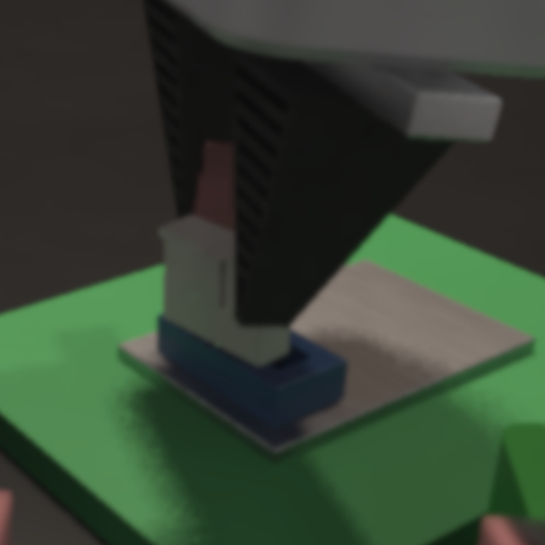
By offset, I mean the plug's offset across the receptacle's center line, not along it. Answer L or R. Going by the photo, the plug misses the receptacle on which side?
L
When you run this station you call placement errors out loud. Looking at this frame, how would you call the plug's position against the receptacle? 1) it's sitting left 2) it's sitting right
1
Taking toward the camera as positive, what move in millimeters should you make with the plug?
-8 mm
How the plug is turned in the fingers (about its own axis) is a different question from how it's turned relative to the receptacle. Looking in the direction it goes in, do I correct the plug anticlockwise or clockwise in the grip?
clockwise
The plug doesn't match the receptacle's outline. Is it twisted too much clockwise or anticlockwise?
anticlockwise
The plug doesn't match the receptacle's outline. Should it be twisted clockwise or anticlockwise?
clockwise
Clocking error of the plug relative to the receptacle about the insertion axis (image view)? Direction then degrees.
CCW 5 deg
